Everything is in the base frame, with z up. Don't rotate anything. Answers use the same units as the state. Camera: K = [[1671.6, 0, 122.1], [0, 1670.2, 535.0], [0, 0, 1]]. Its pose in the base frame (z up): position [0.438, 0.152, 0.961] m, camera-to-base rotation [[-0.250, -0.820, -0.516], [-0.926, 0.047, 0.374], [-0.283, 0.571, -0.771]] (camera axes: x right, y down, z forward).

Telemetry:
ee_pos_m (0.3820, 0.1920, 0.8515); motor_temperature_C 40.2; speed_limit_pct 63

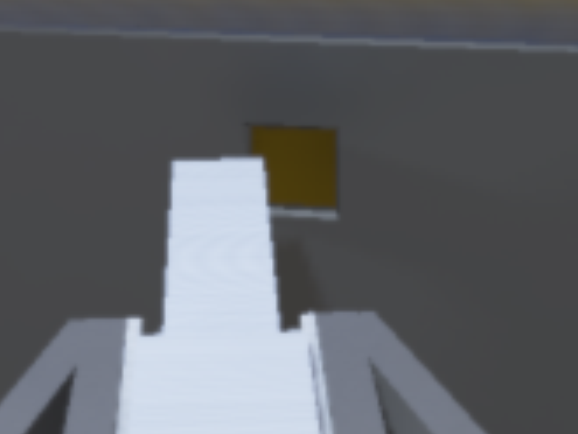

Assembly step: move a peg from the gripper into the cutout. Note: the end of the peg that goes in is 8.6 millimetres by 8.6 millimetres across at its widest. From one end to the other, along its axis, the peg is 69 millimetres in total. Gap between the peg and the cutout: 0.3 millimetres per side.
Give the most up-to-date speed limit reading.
63%
